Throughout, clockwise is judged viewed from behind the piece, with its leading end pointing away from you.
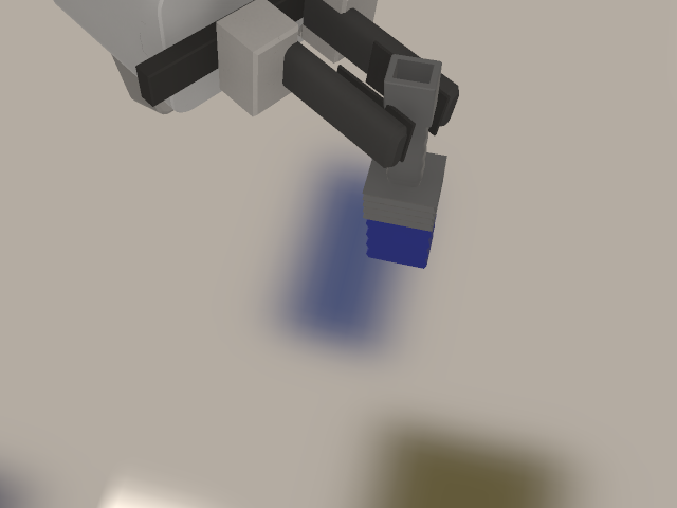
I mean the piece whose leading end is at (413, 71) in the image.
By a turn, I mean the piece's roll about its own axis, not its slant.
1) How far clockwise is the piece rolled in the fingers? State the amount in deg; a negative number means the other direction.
29
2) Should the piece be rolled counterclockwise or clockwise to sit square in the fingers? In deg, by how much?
Counterclockwise, 29°
